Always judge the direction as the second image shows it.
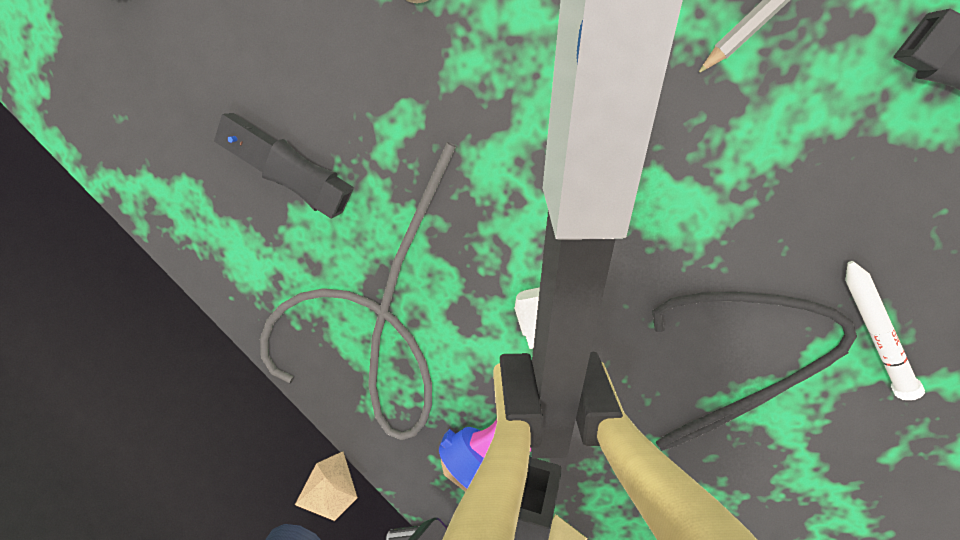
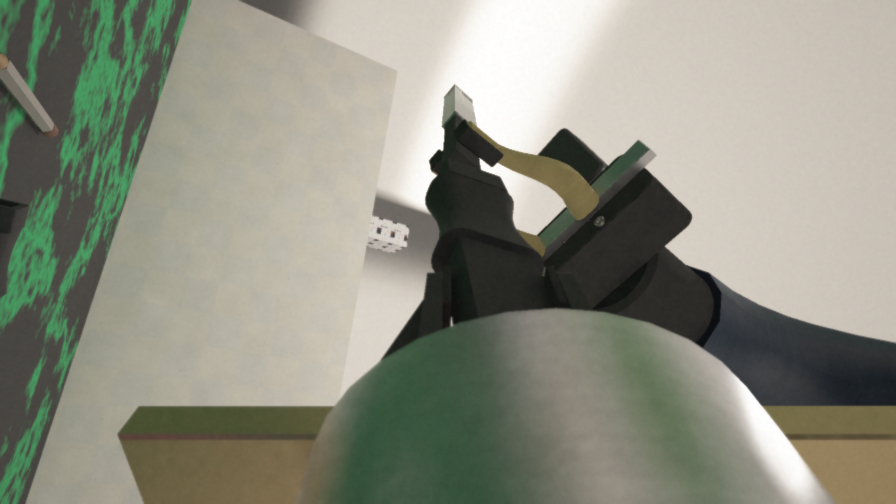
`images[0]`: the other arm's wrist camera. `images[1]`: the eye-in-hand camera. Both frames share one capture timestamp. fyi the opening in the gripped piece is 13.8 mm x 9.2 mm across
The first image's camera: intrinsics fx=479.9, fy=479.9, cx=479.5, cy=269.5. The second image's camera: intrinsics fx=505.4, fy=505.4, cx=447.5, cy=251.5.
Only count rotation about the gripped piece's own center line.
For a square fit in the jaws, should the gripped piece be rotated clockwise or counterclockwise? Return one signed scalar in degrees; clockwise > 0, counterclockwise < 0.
-21
